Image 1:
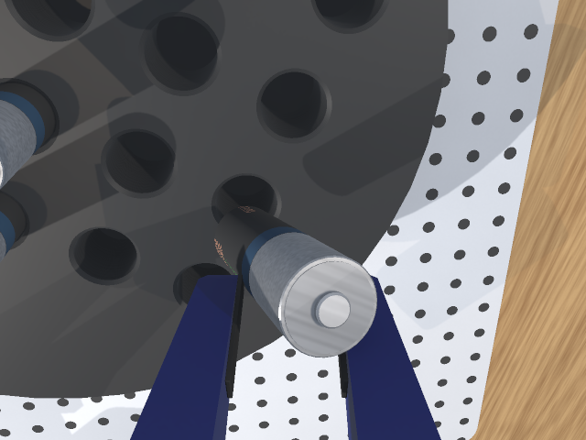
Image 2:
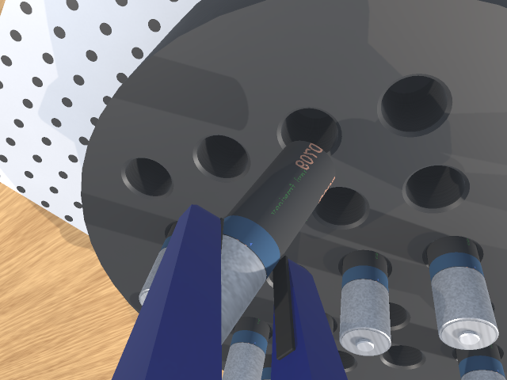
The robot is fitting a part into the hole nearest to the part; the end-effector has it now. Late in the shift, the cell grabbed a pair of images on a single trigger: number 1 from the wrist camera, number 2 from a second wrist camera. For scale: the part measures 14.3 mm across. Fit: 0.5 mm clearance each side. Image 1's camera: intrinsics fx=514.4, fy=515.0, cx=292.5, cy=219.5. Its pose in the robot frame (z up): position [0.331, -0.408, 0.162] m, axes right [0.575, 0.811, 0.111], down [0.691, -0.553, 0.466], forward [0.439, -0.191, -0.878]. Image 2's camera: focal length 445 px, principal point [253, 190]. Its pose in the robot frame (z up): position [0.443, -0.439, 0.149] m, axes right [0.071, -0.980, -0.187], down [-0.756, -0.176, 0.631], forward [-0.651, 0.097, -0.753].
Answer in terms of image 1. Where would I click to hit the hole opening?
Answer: [246, 205]
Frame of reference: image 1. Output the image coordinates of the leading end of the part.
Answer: [246, 237]
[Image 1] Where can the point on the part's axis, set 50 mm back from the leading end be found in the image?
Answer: [330, 308]
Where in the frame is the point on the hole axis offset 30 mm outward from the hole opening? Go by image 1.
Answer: [251, 273]
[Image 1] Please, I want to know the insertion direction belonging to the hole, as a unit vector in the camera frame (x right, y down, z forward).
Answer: [-0.11, -0.47, 0.88]
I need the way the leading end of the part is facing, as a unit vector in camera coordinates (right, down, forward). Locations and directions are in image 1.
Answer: [-0.31, -0.16, 0.94]
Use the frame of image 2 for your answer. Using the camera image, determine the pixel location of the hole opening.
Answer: [308, 135]
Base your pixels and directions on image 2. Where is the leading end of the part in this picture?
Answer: [308, 164]
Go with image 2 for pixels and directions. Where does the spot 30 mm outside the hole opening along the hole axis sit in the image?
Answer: [296, 210]
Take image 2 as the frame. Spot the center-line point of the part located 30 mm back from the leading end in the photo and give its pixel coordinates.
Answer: [242, 250]
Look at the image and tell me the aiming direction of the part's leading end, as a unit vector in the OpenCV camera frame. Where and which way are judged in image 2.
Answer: [0.52, -0.62, 0.59]
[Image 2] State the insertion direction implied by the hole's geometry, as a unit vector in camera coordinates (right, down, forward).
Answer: [0.19, -0.63, 0.75]
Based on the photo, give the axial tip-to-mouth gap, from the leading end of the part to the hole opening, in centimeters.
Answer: 1.36 cm
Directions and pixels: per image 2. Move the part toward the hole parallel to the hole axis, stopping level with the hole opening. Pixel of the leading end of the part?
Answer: [313, 134]
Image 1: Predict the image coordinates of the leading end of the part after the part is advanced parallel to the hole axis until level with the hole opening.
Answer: [244, 210]
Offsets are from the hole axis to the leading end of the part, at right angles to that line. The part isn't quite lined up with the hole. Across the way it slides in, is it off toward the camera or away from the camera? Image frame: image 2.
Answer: toward
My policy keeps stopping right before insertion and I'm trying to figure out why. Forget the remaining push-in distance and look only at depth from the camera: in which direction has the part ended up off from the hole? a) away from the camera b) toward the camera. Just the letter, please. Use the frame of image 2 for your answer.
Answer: b
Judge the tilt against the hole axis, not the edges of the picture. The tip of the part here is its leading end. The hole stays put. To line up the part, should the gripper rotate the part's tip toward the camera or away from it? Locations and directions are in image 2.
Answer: Rotate the tip 7.1° away from the camera.
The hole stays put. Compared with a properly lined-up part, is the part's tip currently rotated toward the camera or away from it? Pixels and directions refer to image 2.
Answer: The tip is rotated 7.1° toward the camera.
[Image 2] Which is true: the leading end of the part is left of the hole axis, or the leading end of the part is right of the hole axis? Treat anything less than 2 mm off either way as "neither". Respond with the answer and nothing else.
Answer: neither
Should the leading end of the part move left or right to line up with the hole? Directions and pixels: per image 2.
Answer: Left
